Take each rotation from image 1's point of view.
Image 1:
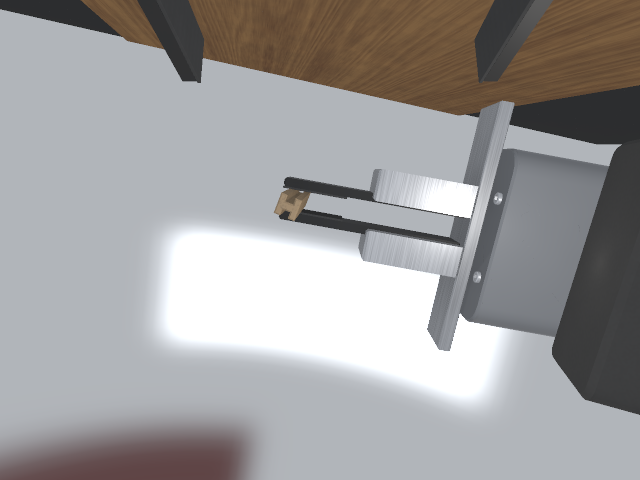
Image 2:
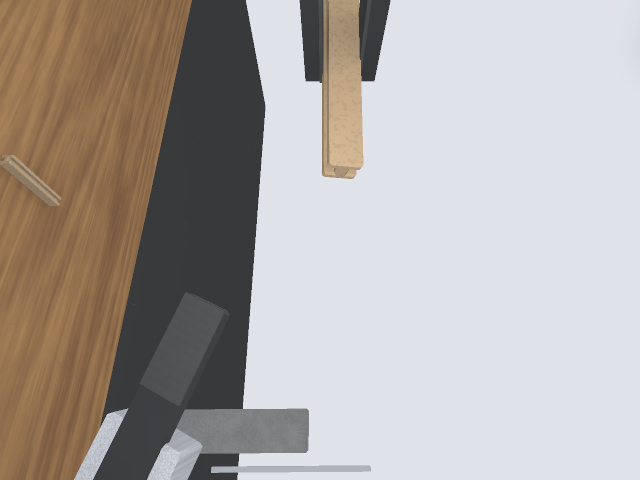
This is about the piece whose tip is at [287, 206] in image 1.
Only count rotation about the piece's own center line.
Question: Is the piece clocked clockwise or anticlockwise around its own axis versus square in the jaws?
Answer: clockwise
